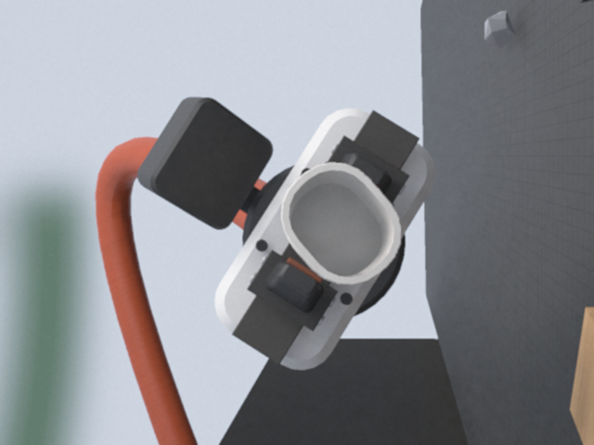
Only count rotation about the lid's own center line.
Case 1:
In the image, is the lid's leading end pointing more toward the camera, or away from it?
Toward
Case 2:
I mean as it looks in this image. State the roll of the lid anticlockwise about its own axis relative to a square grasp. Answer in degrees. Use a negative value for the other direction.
-17
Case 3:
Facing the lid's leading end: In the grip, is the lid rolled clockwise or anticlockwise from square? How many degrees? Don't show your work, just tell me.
Clockwise, 17°
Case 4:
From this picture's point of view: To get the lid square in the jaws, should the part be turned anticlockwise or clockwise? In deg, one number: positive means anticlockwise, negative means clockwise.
17
